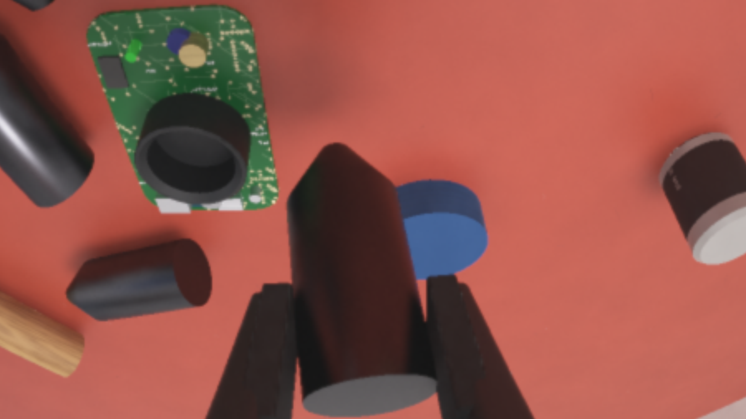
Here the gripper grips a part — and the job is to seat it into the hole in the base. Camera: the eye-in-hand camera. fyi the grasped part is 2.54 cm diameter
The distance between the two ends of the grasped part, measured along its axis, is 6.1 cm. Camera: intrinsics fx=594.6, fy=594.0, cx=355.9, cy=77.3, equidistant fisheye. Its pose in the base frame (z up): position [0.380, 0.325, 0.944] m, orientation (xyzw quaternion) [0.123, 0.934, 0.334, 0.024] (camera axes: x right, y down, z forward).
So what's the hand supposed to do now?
Swing the part's rear end 6° left, pivoting on its tip. Shift the part 37 mm left and 23 mm farther from the camera. Then push it straight in.
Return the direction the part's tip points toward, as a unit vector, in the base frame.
[0.08, -0.07, -0.99]
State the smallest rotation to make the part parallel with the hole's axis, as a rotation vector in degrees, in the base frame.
[4, 4, 0]
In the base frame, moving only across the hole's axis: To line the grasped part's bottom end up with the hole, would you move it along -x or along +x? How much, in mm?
43 mm +x
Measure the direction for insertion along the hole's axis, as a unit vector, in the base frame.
[0.00, 0.00, -1.00]
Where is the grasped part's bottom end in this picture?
[335, 153]
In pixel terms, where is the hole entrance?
[189, 169]
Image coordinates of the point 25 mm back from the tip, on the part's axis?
[347, 239]
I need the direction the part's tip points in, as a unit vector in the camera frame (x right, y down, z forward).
[-0.13, -0.66, 0.74]
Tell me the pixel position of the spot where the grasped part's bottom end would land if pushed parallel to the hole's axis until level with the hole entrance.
[334, 126]
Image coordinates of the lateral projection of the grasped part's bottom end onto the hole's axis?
[184, 195]
